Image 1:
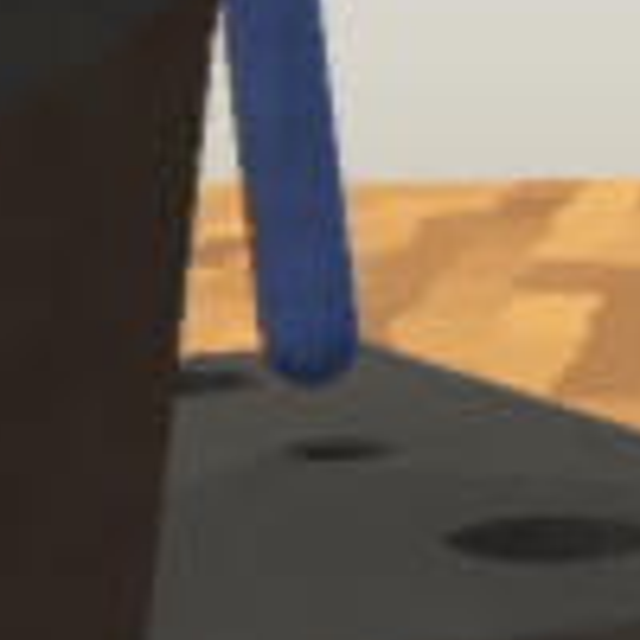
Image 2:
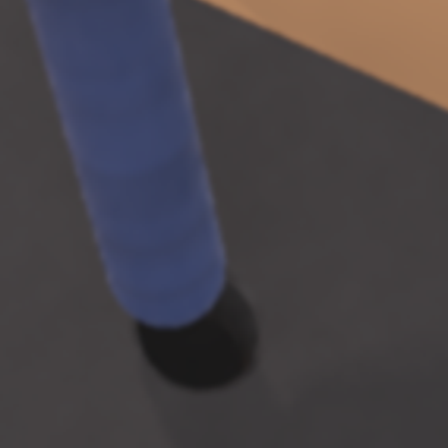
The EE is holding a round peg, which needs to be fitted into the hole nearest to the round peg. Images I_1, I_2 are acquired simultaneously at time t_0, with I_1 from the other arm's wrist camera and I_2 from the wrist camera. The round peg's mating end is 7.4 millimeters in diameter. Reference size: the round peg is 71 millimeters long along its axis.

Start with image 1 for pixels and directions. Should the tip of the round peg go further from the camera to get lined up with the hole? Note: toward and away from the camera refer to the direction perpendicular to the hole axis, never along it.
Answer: no

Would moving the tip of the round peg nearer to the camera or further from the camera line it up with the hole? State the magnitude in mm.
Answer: 1.5 mm nearer

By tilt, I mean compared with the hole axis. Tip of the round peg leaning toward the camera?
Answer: Yes

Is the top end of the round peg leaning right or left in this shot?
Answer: Left.

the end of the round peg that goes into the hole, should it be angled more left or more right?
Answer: left

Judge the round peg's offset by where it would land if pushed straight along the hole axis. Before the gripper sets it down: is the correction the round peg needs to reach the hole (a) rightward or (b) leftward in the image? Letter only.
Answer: a

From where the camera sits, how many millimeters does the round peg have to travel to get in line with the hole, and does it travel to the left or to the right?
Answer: 1.6 mm, to the right
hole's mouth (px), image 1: [338, 449]
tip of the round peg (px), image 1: [314, 384]
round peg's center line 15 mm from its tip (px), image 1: [290, 175]
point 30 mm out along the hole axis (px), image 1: [322, 16]
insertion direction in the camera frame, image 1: [0.02, 0.94, 0.35]
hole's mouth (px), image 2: [198, 326]
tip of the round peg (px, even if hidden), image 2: [173, 296]
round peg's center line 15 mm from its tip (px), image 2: [138, 158]
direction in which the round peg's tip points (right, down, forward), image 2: [0.18, 0.73, 0.66]
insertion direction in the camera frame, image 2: [-0.06, 0.63, 0.78]
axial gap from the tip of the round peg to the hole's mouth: 4.5 mm
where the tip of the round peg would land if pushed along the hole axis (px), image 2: [166, 325]
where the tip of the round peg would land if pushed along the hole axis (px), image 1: [317, 446]

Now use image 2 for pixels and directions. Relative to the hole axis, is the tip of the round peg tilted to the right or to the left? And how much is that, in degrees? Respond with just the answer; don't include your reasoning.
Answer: 16° right
